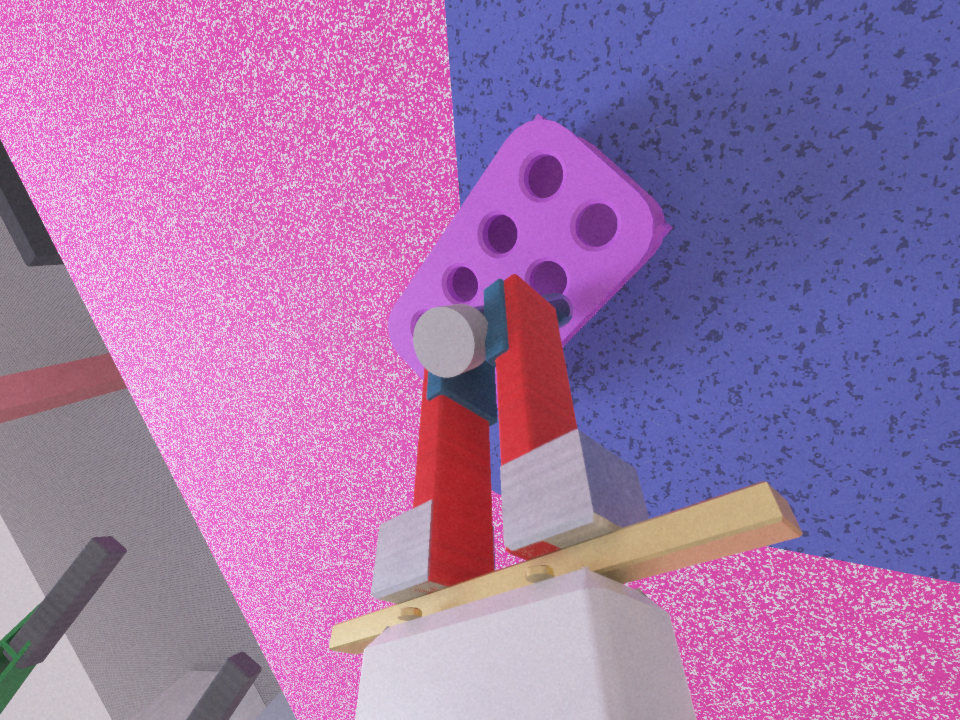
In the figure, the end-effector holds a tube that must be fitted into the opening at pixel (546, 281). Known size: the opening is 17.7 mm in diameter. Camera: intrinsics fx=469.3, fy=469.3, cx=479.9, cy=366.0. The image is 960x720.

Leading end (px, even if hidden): (556, 310)
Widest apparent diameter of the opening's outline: 40 px
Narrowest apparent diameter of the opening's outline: 37 px
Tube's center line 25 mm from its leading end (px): (536, 316)
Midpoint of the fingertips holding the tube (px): (489, 324)
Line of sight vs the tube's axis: 18 degrees
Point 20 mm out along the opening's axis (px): (531, 286)
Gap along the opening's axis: 7 mm
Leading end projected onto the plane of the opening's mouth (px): (561, 308)
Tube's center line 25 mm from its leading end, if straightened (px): (537, 320)
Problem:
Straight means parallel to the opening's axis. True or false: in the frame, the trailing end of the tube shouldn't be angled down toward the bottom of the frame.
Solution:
False
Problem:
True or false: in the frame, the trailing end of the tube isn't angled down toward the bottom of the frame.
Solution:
True
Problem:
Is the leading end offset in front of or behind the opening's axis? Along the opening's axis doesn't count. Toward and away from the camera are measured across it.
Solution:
In front
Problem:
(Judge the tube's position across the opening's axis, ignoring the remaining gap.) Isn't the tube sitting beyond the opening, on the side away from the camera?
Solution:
No
